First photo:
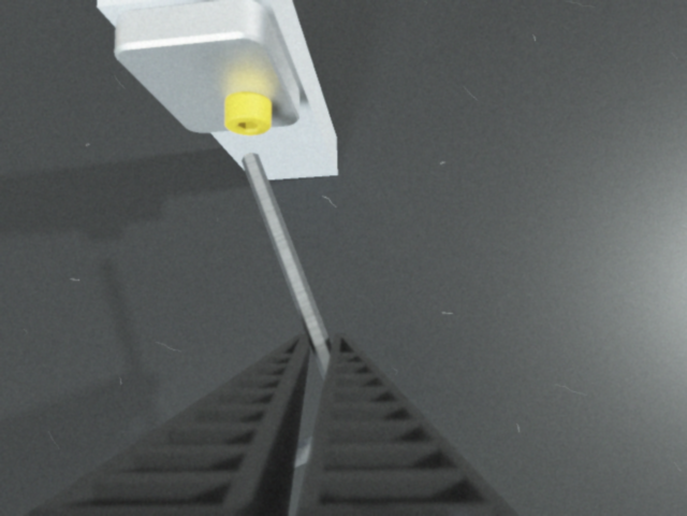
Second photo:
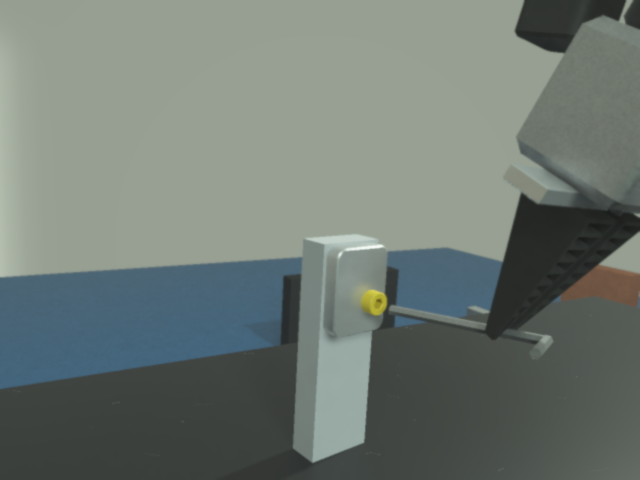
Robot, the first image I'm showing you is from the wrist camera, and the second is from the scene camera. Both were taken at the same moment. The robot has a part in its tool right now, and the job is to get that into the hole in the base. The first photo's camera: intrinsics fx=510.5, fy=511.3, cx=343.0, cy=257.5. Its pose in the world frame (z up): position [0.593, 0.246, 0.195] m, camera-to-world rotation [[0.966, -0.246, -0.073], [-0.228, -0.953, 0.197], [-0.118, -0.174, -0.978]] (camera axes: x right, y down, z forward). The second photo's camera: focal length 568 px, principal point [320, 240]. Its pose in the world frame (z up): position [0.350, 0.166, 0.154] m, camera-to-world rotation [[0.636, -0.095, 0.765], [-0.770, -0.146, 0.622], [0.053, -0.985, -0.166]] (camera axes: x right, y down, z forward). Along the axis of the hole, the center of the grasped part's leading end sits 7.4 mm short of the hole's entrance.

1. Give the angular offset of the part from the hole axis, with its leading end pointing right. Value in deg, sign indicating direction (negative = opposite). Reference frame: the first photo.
-19
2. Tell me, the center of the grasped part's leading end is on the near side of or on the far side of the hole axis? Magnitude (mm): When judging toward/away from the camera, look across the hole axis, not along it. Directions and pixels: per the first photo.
far side, 0.5 mm
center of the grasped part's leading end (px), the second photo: [390, 309]
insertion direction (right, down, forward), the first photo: [-0.03, -0.98, 0.18]
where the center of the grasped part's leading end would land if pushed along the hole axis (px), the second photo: [379, 305]
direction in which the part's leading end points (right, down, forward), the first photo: [-0.37, -0.91, 0.21]
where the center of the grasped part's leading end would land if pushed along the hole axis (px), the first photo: [249, 128]
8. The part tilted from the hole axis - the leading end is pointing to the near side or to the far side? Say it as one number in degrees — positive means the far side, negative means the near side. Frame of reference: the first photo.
+7
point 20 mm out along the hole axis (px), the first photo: [247, 206]
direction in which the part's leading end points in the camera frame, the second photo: [-0.85, -0.12, 0.50]
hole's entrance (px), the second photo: [378, 304]
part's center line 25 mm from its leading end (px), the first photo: [284, 249]
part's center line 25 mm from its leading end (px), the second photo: [442, 320]
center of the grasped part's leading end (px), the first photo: [249, 156]
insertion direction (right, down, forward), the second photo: [-0.63, -0.16, 0.76]
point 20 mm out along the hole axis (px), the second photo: [410, 315]
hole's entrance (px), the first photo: [248, 127]
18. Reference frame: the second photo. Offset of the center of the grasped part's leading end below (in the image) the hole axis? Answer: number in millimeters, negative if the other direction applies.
+0.5
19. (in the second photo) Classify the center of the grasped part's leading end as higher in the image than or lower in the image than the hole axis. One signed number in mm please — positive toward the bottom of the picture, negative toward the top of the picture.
+0.5
